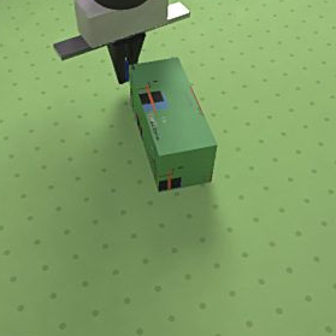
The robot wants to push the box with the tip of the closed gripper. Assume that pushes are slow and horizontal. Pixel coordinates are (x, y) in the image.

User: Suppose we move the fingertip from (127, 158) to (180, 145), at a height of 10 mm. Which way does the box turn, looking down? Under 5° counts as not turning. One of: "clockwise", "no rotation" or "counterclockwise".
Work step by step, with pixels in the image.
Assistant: In the image, it goes mostly right.
The center of mass is at (168, 121). Projected to the push's height, it's at (168, 132).
The push's line passes below the center of mass.
Pushing right, below the center of mass, turns it counterclockwise.
Answer: counterclockwise
